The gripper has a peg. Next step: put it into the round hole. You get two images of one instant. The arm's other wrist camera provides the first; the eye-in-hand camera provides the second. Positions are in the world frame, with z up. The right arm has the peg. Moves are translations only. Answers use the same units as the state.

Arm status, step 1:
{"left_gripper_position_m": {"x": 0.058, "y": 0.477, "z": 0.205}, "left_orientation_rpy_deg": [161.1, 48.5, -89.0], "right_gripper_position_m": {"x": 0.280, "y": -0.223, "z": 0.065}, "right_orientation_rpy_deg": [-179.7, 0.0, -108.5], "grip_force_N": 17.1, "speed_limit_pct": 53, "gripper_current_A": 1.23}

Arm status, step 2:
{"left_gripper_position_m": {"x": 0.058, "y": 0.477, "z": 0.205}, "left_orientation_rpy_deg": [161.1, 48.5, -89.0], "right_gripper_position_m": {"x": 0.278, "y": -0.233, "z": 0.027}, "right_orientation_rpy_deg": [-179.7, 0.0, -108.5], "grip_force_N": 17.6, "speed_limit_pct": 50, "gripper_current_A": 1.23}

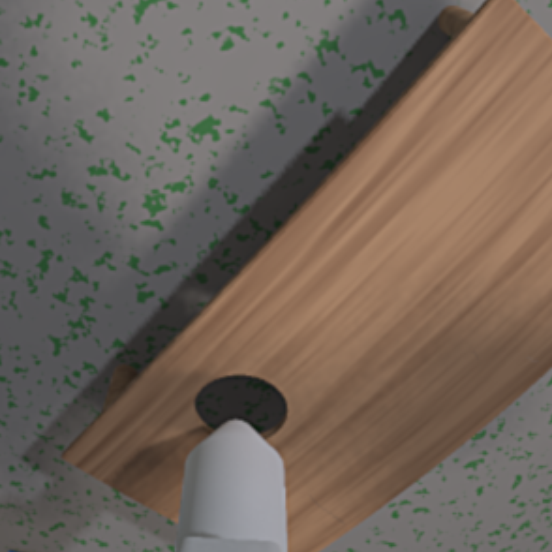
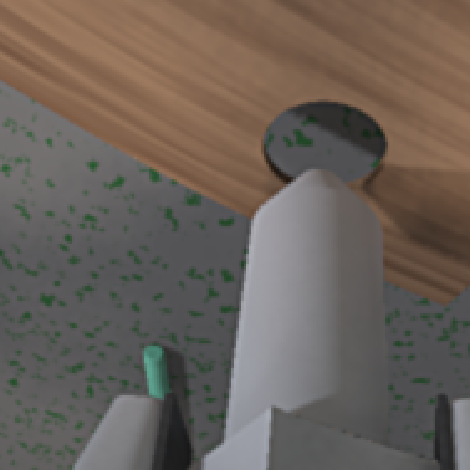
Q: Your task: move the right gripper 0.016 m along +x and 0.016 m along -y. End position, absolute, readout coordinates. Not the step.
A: {"x": 0.294, "y": -0.249, "z": 0.027}

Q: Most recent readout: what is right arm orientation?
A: [-179.7, 0.0, -108.5]

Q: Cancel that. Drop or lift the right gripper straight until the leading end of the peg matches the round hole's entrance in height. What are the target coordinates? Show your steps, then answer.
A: Now at {"x": 0.278, "y": -0.233, "z": 0.027}
Move by {"x": 0.000, "y": 0.000, "z": -0.005}
x: 0.278 + 0.000 = 0.278
y: -0.233 + 0.000 = -0.233
z: 0.027 - 0.005 = 0.022
Answer: {"x": 0.278, "y": -0.233, "z": 0.022}
